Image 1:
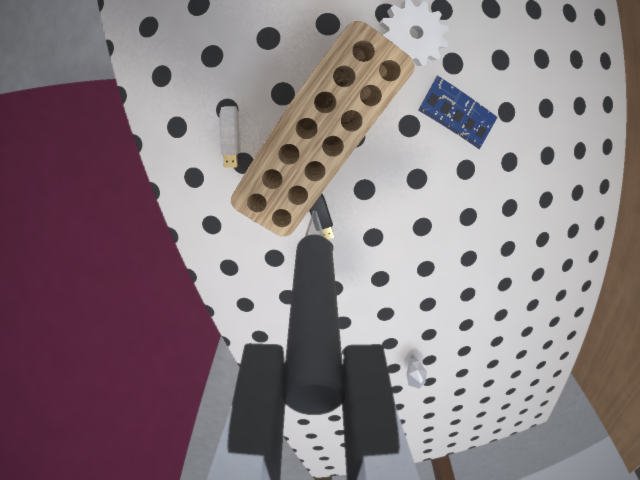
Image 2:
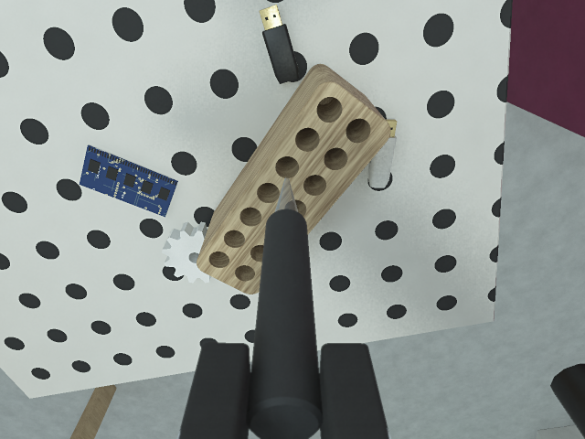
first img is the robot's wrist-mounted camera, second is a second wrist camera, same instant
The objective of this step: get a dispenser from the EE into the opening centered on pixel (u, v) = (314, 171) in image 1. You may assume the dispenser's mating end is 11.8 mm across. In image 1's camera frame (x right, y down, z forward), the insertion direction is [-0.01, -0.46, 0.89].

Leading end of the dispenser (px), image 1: (314, 212)
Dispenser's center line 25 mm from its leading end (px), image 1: (314, 231)
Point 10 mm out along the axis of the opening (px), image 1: (314, 175)
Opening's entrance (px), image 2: (287, 167)
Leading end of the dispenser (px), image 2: (286, 179)
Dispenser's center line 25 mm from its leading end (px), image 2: (286, 204)
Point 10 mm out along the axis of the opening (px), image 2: (287, 174)
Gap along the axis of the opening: 44.3 mm
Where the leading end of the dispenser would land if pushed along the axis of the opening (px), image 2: (287, 148)
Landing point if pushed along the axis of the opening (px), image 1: (314, 187)
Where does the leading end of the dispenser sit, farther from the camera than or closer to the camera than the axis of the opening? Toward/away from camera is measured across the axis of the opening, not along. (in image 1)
Farther
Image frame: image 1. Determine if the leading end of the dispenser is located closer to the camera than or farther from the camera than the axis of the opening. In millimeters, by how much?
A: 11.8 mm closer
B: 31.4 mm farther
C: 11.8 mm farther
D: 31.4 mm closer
C
